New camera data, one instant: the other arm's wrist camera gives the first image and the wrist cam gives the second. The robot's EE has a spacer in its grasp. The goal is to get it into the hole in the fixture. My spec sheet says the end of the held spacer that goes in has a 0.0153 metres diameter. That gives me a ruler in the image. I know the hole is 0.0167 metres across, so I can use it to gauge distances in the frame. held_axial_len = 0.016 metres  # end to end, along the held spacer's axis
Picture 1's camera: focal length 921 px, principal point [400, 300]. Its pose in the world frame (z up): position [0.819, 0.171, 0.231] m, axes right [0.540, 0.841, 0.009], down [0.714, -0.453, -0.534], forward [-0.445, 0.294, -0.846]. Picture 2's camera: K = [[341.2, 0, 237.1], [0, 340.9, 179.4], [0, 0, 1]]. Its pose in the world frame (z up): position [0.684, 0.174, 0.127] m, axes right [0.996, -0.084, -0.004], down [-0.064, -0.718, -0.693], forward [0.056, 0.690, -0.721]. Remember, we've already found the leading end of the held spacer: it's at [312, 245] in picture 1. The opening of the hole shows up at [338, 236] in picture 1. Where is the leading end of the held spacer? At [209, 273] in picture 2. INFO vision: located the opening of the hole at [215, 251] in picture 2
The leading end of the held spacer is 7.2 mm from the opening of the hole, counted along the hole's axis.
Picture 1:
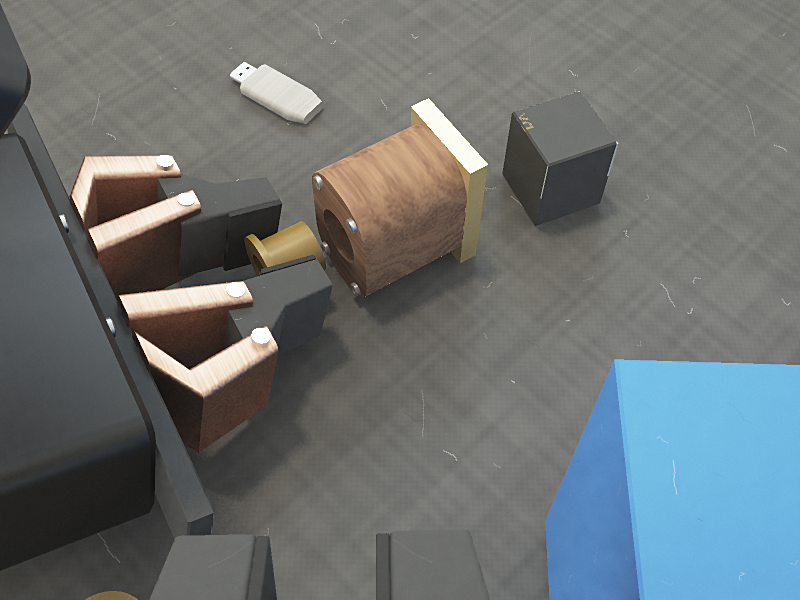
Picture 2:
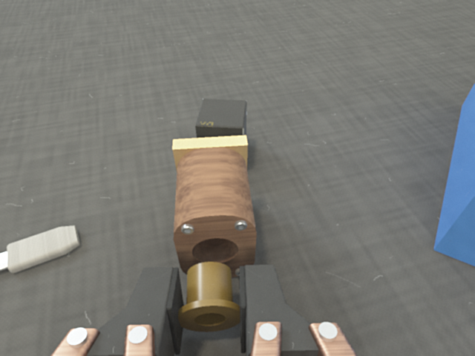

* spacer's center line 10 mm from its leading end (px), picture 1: [281, 261]
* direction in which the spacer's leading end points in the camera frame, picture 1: [0.85, -0.44, 0.29]
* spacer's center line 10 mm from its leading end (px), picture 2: [209, 300]
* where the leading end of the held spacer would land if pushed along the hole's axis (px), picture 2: [208, 255]
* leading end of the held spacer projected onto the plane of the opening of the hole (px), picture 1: [334, 234]

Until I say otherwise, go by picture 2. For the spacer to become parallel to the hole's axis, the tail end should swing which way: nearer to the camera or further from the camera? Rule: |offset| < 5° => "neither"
neither

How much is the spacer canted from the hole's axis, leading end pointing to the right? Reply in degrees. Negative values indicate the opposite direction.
1

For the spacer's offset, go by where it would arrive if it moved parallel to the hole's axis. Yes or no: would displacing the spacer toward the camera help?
Yes

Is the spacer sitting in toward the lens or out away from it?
out
